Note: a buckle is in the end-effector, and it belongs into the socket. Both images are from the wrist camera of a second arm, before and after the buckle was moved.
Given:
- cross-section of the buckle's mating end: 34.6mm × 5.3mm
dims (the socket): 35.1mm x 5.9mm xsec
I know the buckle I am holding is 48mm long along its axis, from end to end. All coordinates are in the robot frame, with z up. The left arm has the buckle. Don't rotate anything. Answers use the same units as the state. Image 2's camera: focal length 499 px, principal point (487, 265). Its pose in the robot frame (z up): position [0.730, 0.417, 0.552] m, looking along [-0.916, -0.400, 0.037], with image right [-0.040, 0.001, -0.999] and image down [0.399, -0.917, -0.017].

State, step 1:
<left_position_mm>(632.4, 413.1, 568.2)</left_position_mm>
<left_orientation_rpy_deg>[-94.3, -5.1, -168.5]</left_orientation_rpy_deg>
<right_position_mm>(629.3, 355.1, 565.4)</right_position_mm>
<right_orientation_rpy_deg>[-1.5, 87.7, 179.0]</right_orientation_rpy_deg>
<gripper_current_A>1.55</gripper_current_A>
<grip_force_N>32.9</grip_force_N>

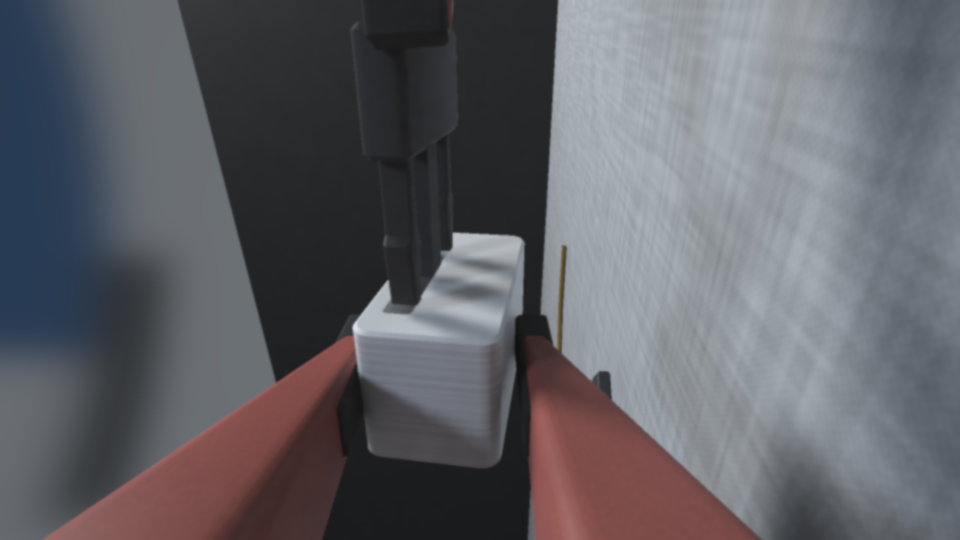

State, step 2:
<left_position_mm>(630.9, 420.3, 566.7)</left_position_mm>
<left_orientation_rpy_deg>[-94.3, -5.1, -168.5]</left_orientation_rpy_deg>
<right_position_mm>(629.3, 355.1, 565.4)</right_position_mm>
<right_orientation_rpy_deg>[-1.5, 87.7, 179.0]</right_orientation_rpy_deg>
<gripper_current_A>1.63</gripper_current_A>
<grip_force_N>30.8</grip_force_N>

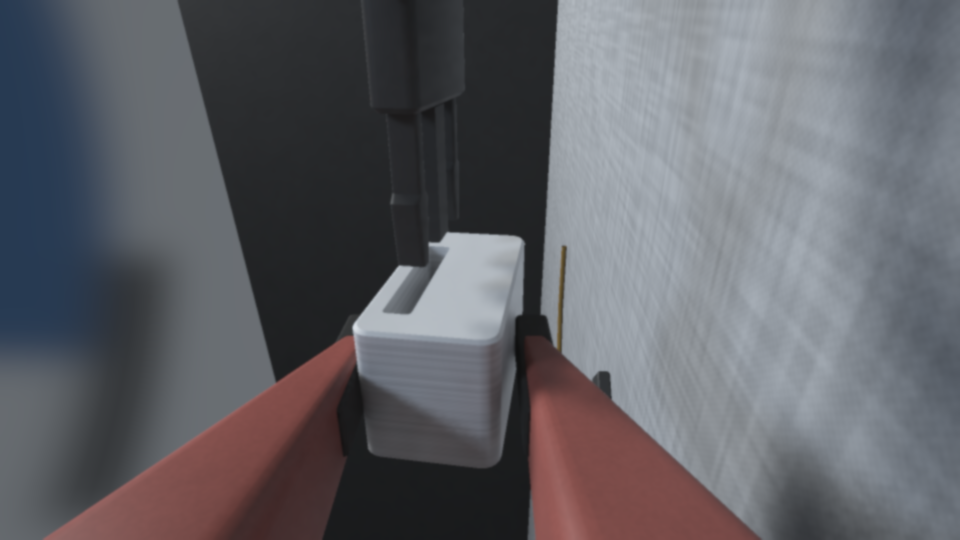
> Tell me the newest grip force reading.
30.8 N
